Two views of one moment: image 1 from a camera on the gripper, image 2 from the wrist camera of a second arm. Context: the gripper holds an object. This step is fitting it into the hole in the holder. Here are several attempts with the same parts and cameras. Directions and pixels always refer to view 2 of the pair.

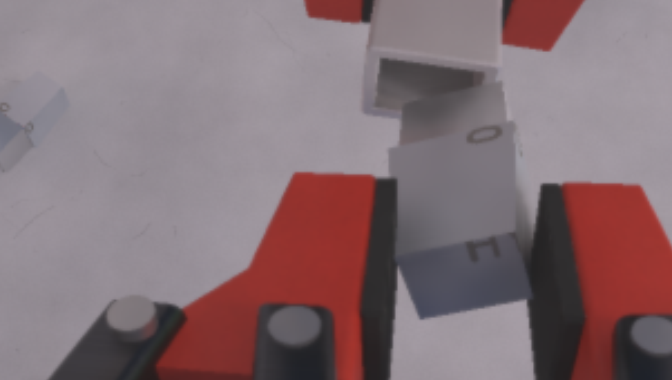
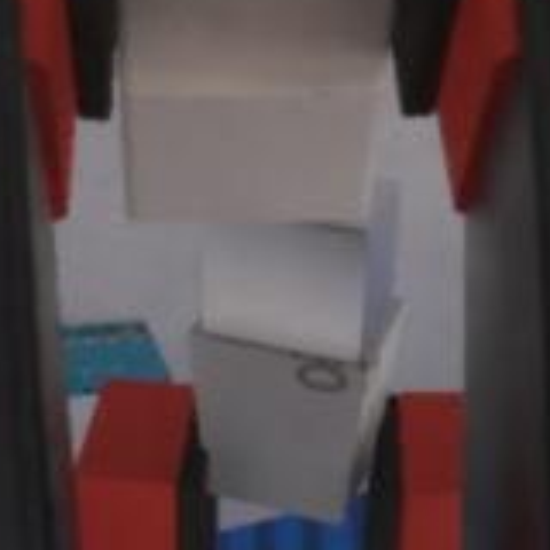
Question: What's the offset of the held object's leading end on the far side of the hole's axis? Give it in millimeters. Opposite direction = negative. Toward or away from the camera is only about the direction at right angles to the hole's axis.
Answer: 1
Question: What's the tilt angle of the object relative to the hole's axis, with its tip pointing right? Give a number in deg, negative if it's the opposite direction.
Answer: -1.9
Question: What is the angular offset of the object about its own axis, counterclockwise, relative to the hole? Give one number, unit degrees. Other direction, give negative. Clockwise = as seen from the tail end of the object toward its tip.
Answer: 24.2
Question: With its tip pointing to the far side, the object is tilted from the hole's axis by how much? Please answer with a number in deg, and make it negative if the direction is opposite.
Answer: 20.4

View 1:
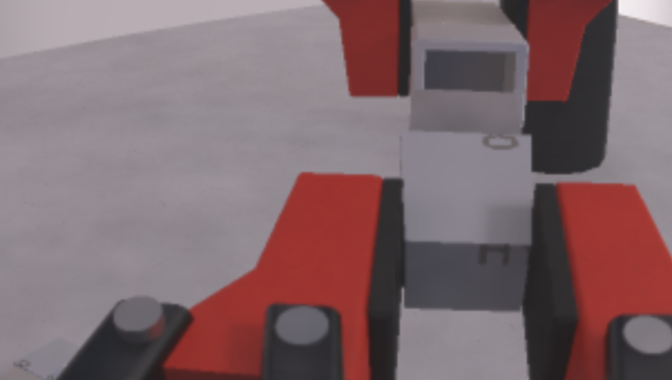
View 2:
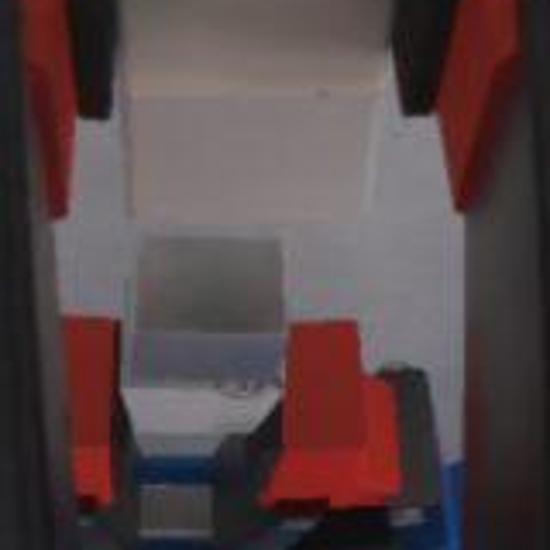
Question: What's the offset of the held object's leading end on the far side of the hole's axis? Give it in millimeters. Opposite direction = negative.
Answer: 1
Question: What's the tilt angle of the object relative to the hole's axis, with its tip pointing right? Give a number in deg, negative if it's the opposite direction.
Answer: 3.2
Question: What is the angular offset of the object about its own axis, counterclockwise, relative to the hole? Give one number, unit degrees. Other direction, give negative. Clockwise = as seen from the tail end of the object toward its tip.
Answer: 0.0
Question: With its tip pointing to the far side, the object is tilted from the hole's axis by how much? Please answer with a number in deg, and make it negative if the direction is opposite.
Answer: -14.0
